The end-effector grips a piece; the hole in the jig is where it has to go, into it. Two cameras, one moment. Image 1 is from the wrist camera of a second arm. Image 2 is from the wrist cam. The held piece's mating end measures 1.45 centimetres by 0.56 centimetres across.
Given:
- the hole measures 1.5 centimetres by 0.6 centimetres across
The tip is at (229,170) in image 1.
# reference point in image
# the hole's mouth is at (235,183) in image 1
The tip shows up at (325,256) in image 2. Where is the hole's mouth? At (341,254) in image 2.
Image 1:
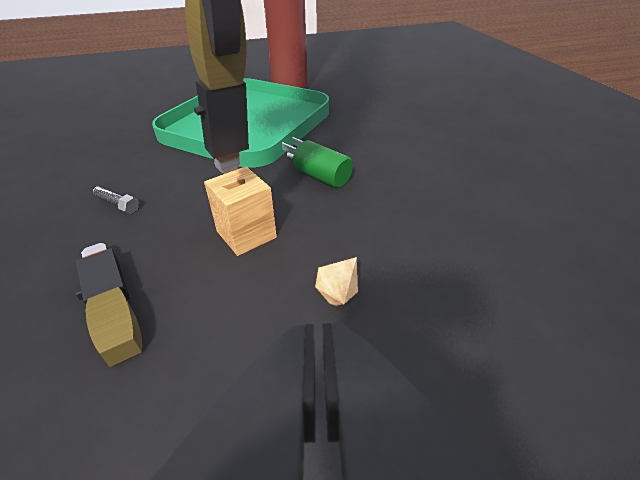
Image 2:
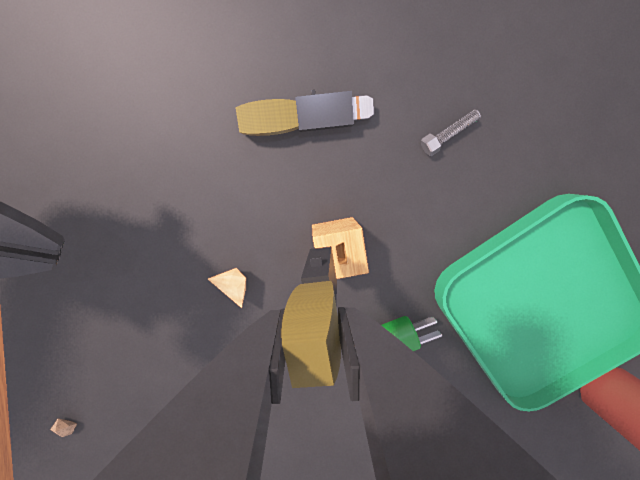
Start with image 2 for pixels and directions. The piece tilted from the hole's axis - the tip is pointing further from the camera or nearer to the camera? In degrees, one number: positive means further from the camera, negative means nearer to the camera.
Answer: -2

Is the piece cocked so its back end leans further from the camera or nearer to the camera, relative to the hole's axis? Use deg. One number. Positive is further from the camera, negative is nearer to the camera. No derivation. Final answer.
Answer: 2

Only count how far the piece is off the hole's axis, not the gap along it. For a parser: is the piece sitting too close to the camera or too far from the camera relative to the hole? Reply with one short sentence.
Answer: It is too close to the camera.

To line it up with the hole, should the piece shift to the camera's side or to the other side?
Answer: the other side

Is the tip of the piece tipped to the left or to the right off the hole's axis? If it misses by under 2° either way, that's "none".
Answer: right

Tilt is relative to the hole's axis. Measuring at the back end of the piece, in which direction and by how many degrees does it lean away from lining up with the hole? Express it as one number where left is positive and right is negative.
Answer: +7°

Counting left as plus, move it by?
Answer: -10.1 mm

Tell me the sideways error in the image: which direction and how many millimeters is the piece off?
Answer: Left, 10.1 mm
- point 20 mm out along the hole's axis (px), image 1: (229,155)
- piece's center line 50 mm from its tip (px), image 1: (221,85)
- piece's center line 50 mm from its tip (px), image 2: (318,296)
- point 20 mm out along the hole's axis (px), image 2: (345,264)
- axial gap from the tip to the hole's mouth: 17.8 mm
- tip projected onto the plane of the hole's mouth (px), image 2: (323,248)
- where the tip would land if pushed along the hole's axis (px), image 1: (234,195)

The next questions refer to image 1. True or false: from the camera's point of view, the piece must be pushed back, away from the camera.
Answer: True

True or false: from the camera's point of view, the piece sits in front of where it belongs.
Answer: True
